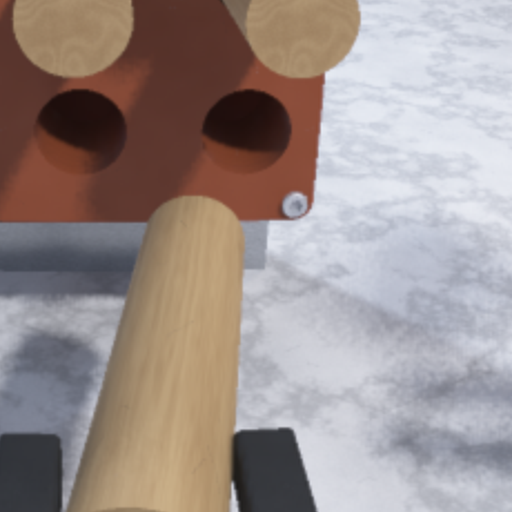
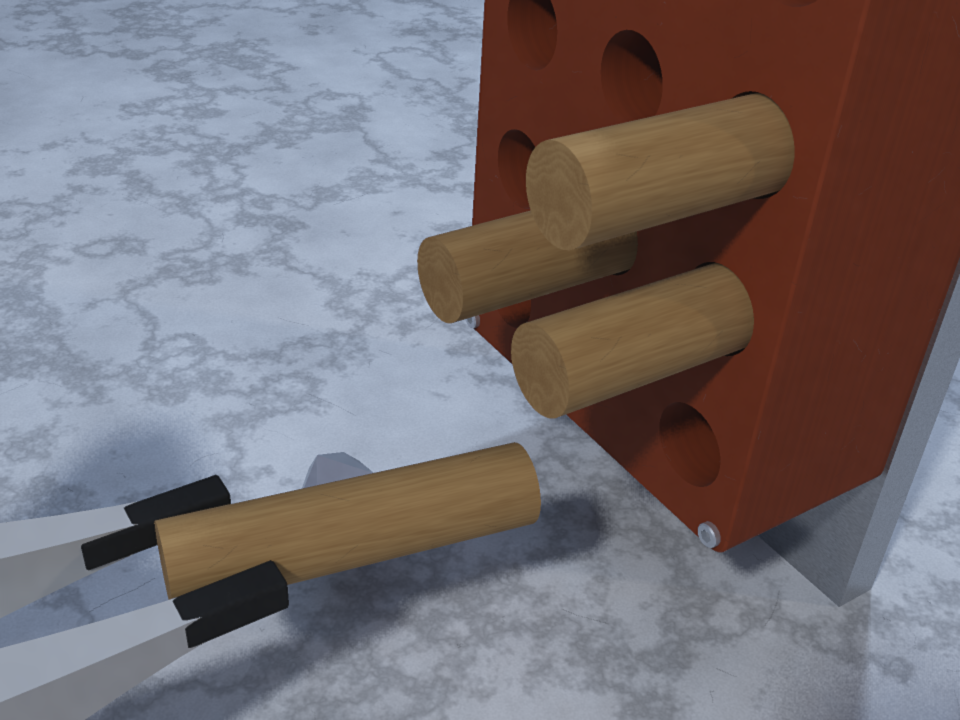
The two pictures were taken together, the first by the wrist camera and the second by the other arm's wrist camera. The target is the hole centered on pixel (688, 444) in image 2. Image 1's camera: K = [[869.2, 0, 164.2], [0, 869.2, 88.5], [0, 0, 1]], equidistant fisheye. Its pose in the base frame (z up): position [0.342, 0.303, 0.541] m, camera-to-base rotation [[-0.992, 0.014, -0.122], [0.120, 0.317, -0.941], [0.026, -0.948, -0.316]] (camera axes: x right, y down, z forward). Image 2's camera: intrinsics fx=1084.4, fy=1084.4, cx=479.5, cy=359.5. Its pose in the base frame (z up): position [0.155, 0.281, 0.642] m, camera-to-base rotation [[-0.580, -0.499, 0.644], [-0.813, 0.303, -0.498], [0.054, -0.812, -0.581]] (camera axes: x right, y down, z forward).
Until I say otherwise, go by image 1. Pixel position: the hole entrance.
(246, 132)
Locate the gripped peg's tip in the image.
(194, 241)
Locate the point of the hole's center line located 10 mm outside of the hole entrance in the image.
(253, 147)
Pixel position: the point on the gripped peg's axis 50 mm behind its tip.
(171, 379)
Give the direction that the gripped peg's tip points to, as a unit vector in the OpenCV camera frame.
[0.10, -0.30, 0.95]
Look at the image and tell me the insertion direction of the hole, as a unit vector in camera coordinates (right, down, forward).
[-0.07, -0.32, 0.95]
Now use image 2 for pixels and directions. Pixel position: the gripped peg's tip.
(522, 483)
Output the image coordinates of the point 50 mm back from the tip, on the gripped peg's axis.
(336, 526)
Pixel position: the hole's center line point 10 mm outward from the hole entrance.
(659, 456)
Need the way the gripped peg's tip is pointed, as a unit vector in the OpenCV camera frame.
[0.92, -0.17, 0.35]
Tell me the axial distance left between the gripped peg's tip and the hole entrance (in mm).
40 mm
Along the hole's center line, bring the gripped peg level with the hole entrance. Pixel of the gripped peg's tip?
(642, 435)
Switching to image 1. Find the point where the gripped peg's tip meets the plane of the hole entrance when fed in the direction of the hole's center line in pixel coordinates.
(178, 166)
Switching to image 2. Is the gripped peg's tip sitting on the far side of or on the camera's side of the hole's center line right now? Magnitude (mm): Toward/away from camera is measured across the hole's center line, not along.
far side, 18 mm
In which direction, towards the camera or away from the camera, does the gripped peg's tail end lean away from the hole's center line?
away
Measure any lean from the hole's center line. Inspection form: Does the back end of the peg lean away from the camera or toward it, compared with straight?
The back end leans 5.8° away from the camera.
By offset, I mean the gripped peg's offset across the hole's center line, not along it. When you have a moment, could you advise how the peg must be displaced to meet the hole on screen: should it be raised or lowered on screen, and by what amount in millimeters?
Lowered, 7 mm
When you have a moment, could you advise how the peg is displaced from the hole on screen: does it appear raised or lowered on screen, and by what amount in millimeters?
Raised, 7 mm
